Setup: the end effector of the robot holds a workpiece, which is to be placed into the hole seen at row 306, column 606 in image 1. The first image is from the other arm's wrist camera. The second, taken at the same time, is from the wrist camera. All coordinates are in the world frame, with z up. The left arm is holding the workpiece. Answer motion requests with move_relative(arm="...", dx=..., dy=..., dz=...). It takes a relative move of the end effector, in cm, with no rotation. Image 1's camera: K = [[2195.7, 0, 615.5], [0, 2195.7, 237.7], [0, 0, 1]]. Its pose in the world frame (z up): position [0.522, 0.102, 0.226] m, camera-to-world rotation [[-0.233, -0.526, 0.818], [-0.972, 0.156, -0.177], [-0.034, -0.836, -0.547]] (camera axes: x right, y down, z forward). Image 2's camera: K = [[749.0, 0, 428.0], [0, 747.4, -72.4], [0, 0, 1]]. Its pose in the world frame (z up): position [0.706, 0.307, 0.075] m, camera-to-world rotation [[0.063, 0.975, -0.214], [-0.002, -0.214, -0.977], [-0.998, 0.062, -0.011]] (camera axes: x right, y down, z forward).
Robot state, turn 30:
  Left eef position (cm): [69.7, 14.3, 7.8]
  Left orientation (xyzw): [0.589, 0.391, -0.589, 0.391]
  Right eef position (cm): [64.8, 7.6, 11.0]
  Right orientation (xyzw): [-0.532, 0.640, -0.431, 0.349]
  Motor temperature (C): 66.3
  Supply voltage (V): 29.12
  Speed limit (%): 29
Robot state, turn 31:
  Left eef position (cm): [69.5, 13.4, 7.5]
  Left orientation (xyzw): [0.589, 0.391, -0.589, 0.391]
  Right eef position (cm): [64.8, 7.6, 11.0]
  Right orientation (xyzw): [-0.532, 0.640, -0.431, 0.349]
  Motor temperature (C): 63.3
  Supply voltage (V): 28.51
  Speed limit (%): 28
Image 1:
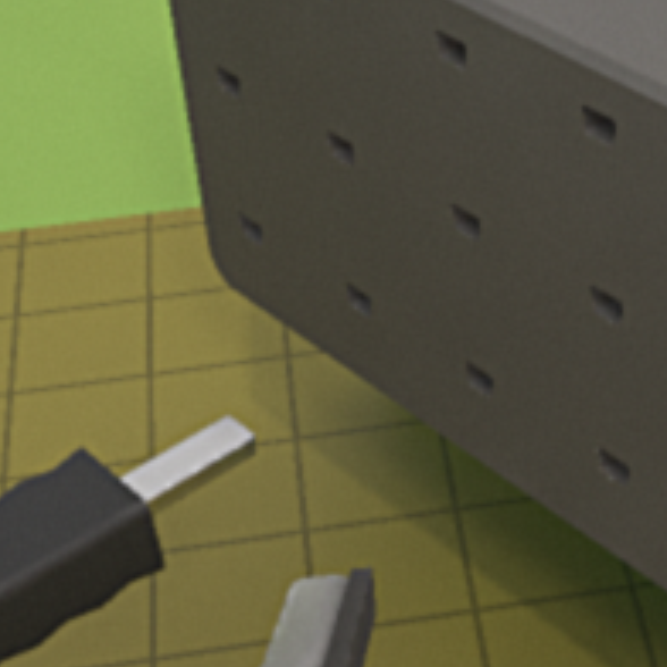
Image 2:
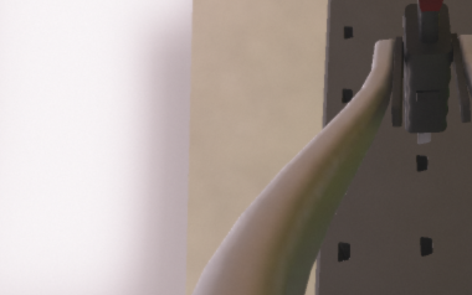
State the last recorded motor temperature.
63.3 C
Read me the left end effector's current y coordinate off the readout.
13.4 cm
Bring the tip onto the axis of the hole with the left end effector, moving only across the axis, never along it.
move_relative(arm="left", dx=-1.0, dy=-0.6, dz=0.2)
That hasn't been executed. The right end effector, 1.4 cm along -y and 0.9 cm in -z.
move_relative(arm="right", dx=0.0, dy=-1.4, dz=-0.9)
